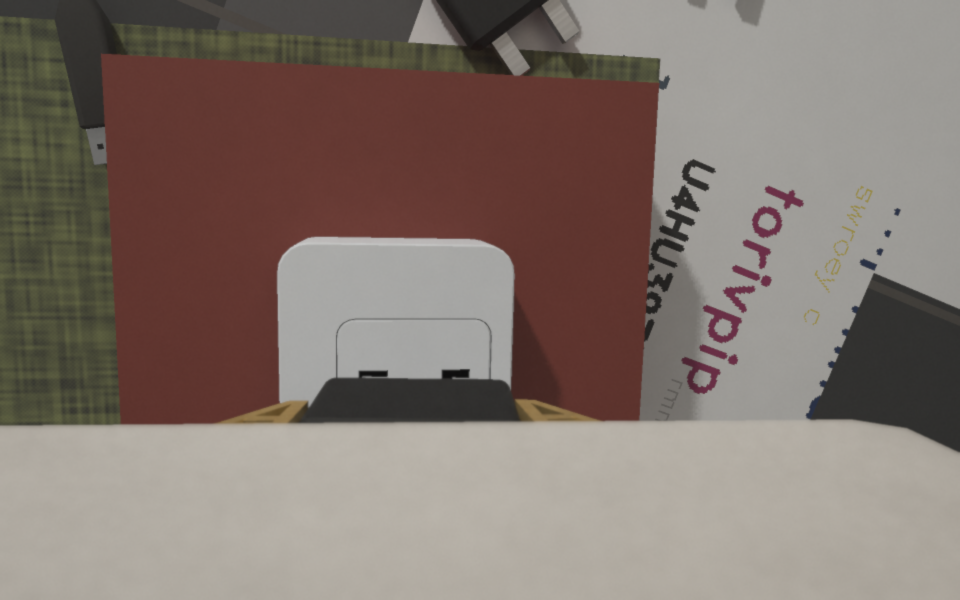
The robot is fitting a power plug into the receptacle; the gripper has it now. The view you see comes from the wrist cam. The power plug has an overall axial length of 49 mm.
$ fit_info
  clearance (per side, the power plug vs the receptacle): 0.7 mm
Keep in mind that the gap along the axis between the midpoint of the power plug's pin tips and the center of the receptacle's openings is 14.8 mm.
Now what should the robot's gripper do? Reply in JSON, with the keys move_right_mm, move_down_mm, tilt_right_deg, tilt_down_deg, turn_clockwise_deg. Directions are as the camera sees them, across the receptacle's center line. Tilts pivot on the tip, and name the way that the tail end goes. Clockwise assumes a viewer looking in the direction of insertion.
{"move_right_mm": -0.6, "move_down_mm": 2.6, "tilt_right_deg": 6, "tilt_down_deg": 0, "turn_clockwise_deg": 0}
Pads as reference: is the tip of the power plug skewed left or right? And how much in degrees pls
2.8 degrees right
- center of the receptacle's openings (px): (414, 379)
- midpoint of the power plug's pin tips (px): (420, 384)
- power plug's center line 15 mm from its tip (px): (417, 402)
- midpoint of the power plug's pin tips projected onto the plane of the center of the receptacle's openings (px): (416, 370)
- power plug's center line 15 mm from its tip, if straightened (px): (424, 402)
